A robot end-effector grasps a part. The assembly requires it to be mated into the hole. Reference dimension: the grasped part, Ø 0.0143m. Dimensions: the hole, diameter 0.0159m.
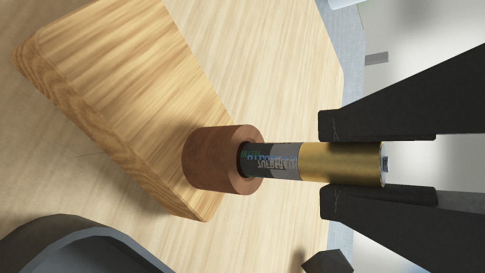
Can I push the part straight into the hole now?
Yes. It's lined up and straight, so slide it straight in.
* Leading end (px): (249, 159)
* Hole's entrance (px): (249, 159)
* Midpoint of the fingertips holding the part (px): (328, 162)
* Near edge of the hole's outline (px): (238, 159)
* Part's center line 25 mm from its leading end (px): (306, 161)
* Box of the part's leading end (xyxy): [239, 142, 258, 176]
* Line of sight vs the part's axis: 56°
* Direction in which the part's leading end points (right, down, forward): [-0.81, 0.02, 0.58]
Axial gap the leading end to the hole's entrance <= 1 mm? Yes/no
Yes
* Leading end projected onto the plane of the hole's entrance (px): (249, 159)
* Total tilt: 0°
